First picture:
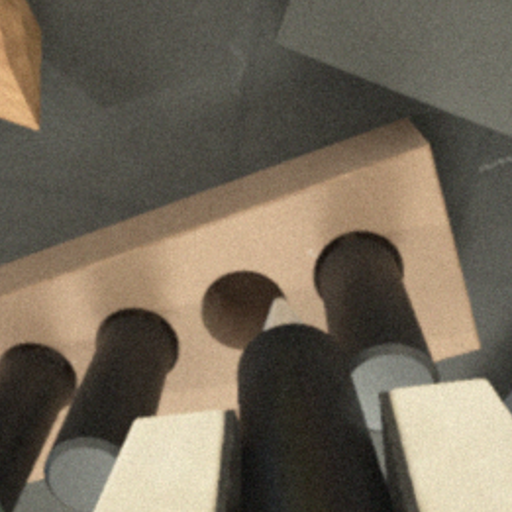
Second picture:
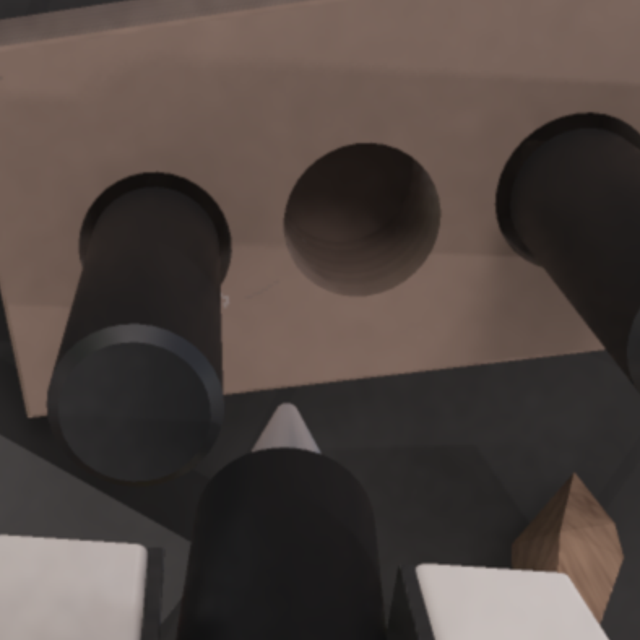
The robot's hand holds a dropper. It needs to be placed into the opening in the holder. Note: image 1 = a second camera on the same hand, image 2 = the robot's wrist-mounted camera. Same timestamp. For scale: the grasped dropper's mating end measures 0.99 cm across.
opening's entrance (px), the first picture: [244, 311]
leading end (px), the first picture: [279, 304]
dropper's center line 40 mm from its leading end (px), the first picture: [308, 466]
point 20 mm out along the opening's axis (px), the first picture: [239, 363]
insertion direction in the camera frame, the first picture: [0.04, -0.48, 0.88]
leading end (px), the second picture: [286, 413]
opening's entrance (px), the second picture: [361, 221]
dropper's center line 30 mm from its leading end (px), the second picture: [282, 593]
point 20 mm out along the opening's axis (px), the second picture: [386, 285]
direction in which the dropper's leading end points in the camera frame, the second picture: [0.10, -0.47, 0.88]
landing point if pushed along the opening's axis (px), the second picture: [274, 319]
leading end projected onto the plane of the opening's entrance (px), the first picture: [279, 247]
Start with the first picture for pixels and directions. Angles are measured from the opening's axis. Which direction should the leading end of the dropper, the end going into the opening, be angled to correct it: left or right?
right
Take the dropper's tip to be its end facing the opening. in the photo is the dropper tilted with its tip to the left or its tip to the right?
left
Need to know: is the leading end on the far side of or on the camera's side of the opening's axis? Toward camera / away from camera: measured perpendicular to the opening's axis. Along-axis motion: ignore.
camera's side
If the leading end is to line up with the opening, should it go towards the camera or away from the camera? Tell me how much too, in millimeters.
away, 12.4 mm
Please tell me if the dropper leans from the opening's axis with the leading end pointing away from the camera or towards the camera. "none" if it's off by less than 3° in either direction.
none
